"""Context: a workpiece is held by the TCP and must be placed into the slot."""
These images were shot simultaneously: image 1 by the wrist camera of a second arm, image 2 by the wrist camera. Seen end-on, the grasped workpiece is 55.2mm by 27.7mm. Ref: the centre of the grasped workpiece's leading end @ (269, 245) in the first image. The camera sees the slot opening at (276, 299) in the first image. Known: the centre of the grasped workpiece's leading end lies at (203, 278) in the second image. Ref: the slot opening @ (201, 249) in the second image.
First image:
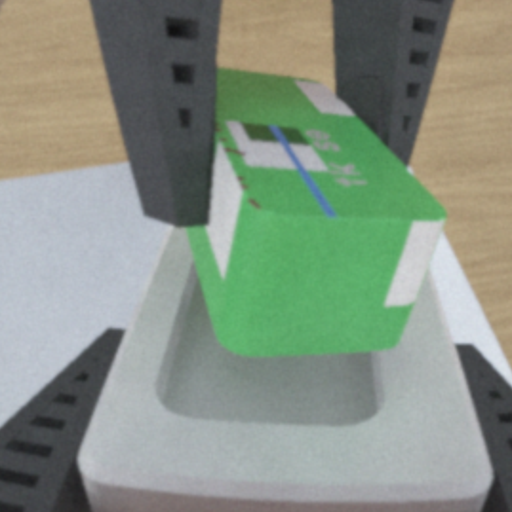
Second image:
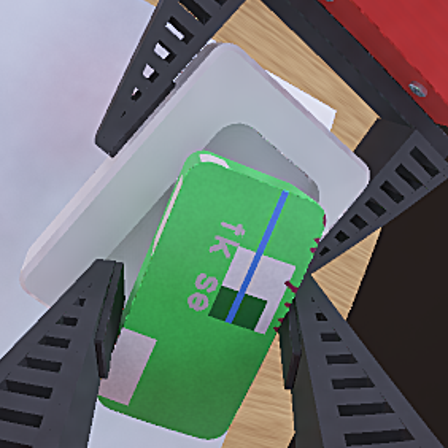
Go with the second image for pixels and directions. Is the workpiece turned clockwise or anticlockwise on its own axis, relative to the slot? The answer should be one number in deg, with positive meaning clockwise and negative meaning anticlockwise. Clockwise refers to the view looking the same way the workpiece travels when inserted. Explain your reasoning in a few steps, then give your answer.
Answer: Across its leading end, its midline runs from (145, 256) to (259, 298)
Matched to the slot, that would run from (155, 240) to (248, 313)
So it's rolled about 18° anticlockwise
Answer: -18
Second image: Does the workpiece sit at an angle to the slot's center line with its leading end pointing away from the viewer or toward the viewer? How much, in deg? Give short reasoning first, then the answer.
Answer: Leading end at (203, 278)
20 mm back along its center line: (207, 311)
If it were straight, that would be at (220, 322)
The difference has a component of 14.1 px toward the viewer
At about 4.32 px/mm, that's 14.1 / 4.32 = 3.3 mm
Its tail end leans asin(3.3 / 20) = 9° that way, so its leading end points away from the viewer
Answer: 9 deg away
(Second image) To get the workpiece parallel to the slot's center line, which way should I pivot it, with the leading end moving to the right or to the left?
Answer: Left
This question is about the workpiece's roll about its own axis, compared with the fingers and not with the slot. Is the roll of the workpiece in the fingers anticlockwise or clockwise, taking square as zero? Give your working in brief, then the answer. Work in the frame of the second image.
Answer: Across its leading end, its midline runs from (145, 256) to (259, 298)
Square in the fingers, that would run from (141, 275) to (263, 280)
So it's rolled about 19° clockwise
Answer: Clockwise
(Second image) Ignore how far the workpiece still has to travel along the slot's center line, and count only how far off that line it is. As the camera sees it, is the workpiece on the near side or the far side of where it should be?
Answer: the far side
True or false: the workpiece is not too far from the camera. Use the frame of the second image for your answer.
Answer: False
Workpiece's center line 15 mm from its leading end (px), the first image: (287, 167)
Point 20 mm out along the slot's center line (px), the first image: (279, 194)
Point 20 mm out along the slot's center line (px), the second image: (218, 286)
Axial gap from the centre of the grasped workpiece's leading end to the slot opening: 8.5 mm
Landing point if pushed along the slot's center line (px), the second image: (197, 263)
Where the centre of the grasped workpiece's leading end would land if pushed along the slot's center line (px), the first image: (268, 286)
